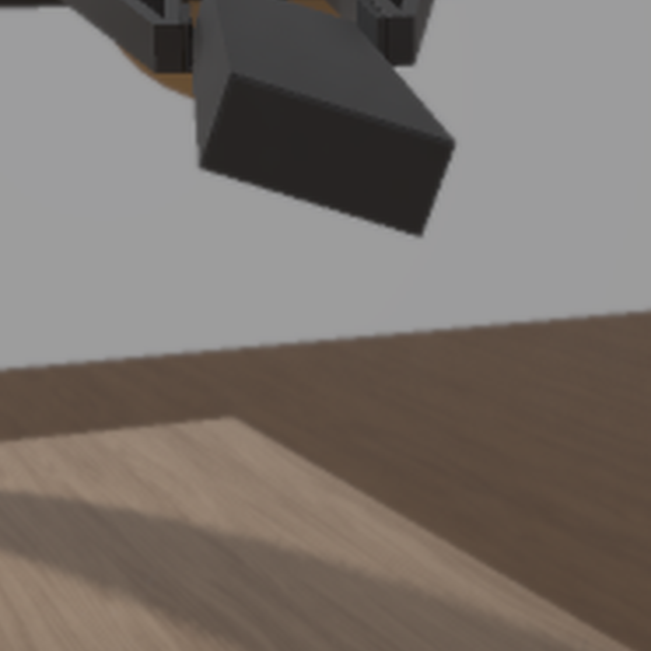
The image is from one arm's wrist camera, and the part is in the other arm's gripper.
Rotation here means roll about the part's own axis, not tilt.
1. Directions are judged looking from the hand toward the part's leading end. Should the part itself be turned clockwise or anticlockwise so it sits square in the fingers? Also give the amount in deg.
clockwise, 20 degrees
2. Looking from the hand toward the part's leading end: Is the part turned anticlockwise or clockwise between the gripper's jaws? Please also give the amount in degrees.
anticlockwise, 20 degrees
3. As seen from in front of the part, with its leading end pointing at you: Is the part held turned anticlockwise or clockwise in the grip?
clockwise
